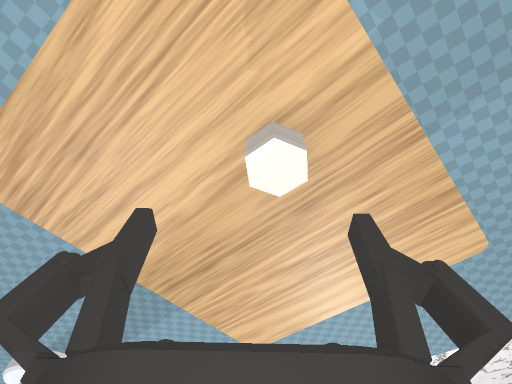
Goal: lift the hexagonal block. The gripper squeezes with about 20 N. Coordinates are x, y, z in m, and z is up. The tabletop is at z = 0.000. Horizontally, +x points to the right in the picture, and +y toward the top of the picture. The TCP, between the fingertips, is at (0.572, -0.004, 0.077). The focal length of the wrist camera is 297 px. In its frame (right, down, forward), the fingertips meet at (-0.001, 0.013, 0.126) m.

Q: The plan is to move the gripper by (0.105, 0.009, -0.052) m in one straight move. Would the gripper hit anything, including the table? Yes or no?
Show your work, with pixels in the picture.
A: Path of the gripper's tip: (252, 222) to (446, 147)
Height above the table: 0.077 m to 0.025 m
Nothing is in the way.
Answer: No
